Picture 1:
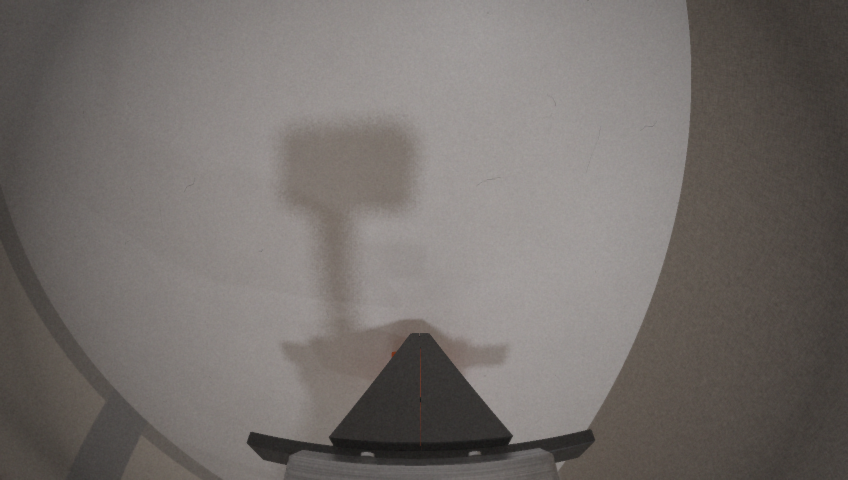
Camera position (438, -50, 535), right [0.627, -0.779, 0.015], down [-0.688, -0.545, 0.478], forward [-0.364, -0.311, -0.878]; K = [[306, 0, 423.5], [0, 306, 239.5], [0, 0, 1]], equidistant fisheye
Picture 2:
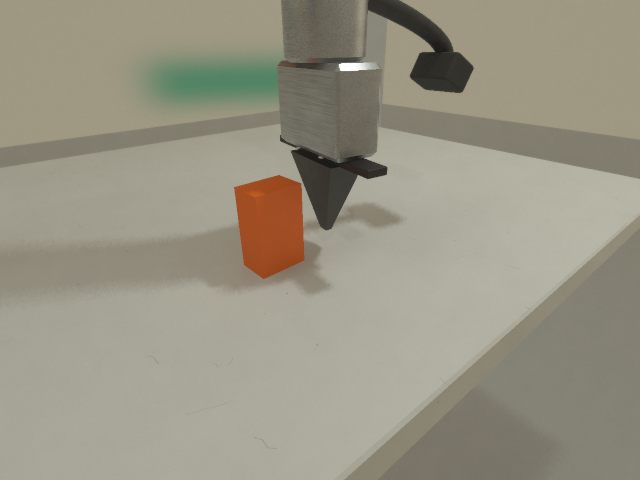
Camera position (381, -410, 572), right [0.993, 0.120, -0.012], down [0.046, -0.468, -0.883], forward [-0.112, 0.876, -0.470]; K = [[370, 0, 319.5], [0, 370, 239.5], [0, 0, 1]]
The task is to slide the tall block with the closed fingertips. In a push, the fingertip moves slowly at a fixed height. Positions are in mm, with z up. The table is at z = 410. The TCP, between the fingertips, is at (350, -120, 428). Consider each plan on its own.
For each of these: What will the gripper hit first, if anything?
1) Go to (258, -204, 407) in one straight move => The tall block
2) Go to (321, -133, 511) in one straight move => Nothing
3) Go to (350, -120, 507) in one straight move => Nothing
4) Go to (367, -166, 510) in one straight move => Nothing
